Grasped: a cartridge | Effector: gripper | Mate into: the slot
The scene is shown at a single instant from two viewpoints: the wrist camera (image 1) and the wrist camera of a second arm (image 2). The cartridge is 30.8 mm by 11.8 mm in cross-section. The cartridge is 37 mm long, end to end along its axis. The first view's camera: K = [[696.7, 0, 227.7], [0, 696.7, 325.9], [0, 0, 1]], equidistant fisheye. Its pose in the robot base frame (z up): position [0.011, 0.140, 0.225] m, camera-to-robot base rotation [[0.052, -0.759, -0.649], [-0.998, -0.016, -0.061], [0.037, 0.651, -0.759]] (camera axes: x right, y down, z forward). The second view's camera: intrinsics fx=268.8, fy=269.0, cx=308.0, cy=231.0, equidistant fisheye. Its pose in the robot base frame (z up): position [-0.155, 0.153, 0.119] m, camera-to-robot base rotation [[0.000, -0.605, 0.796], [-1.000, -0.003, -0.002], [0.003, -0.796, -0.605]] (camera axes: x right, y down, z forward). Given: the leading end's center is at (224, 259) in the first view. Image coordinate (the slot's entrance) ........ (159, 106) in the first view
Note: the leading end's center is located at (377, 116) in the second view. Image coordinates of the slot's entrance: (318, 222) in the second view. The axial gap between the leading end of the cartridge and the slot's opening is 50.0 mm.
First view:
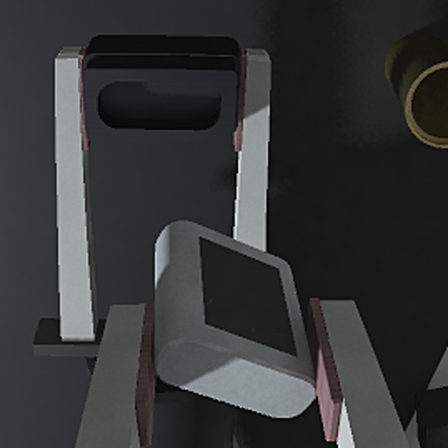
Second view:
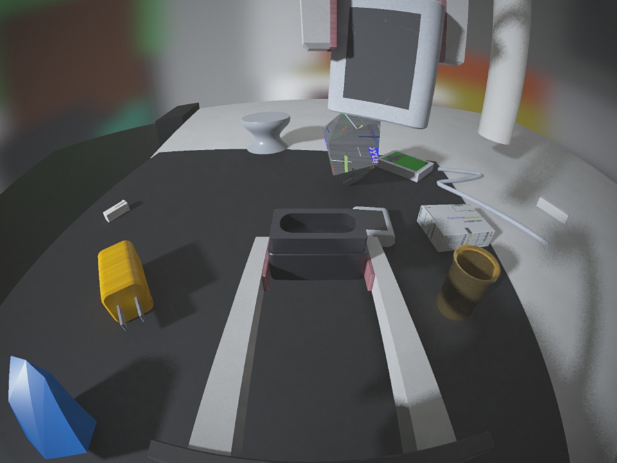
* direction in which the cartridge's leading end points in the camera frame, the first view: [-0.07, -0.66, 0.75]
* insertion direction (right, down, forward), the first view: [-0.03, -0.67, 0.74]
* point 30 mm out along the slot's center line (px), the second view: (319, 157)
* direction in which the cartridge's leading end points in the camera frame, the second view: [-0.04, 0.79, 0.61]
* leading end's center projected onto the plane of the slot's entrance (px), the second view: (360, 242)
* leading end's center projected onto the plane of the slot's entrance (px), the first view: (219, 151)

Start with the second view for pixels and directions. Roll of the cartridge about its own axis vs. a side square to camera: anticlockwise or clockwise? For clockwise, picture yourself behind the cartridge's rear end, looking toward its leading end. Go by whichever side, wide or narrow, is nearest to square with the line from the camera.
clockwise

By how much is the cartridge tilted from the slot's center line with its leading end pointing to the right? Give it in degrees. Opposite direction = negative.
-2

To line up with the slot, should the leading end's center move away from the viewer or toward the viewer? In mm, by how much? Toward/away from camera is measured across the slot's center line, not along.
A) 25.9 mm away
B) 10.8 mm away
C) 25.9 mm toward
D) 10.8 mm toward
B

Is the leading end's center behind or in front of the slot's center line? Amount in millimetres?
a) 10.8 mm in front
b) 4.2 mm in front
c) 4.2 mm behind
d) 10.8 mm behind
a

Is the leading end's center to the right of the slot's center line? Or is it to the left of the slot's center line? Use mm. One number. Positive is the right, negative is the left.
+18.2

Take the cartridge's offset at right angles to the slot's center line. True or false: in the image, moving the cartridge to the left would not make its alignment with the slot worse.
True

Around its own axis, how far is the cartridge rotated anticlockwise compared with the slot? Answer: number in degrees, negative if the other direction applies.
-26

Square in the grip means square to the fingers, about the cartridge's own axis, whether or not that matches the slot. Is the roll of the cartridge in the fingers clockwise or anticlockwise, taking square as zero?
clockwise
